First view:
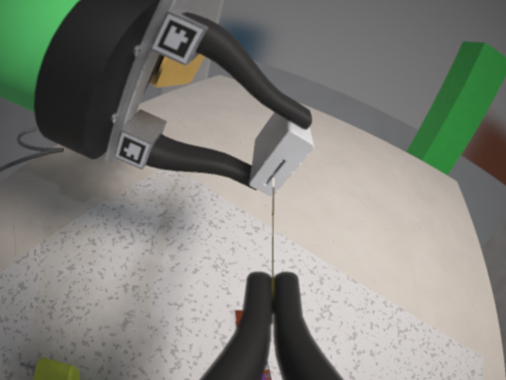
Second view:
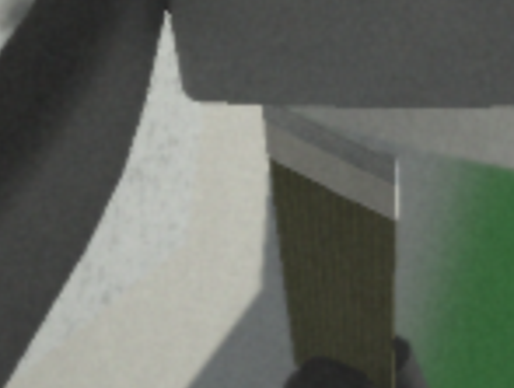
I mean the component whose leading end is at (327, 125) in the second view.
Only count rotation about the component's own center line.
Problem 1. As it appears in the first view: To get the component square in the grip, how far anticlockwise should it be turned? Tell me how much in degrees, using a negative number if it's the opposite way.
1
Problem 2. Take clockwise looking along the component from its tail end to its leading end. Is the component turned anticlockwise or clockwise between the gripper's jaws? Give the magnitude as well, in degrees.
1° clockwise
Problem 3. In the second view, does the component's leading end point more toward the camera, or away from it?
toward
